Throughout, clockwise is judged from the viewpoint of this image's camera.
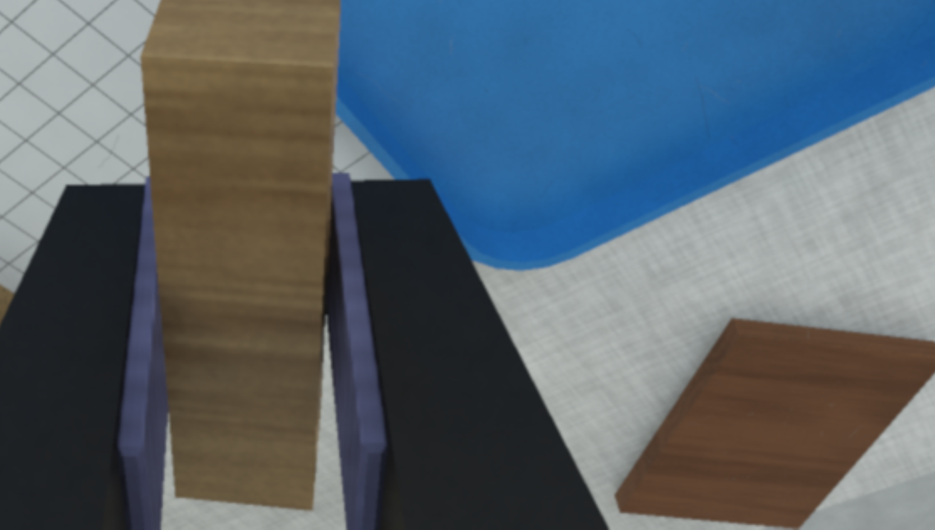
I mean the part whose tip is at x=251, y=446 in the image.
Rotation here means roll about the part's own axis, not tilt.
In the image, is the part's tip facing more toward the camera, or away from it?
Away
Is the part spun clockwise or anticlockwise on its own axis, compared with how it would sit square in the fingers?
Clockwise
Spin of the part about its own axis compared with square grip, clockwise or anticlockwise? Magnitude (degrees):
Clockwise, 7 degrees
